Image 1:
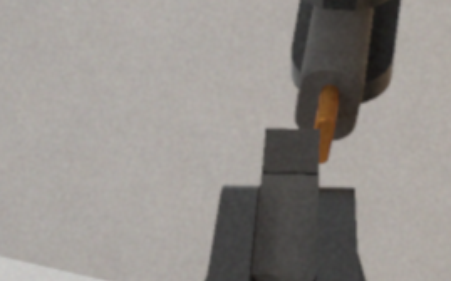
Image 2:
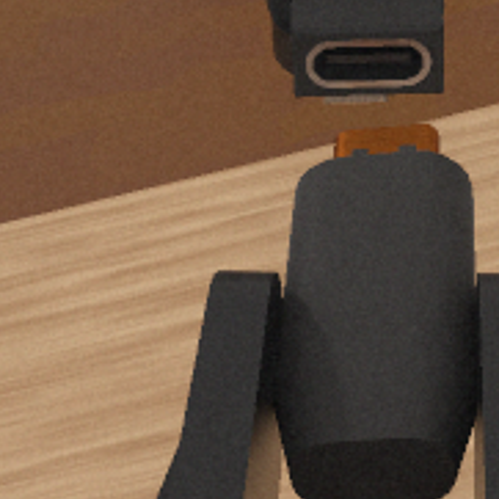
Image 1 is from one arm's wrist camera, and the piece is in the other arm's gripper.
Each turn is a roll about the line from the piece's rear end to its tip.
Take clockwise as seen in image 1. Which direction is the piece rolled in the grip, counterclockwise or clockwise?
clockwise

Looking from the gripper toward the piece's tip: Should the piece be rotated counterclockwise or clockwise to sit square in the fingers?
clockwise

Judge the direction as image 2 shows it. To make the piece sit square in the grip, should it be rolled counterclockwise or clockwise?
clockwise

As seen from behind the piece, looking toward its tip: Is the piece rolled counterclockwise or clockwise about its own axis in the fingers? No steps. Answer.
counterclockwise
